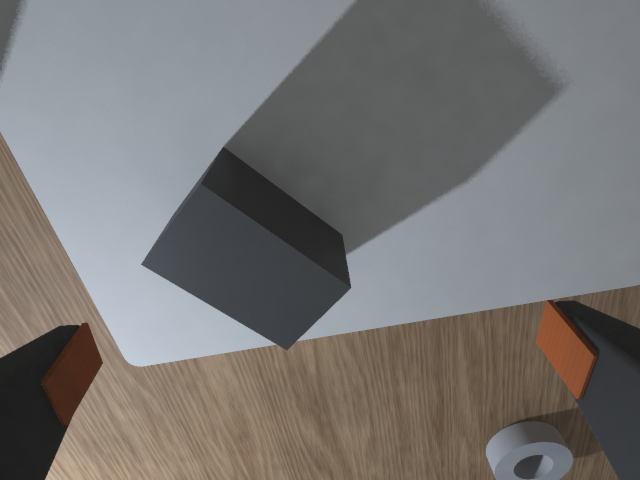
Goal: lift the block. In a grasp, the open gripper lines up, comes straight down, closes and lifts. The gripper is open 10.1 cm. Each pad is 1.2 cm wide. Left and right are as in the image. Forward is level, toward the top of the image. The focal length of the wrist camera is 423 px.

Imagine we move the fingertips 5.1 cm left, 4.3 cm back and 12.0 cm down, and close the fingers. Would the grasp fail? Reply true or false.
true

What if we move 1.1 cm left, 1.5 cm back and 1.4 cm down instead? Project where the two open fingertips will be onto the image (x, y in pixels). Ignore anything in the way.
(91, 351) and (461, 332)

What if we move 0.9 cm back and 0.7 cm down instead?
(118, 351) and (517, 331)
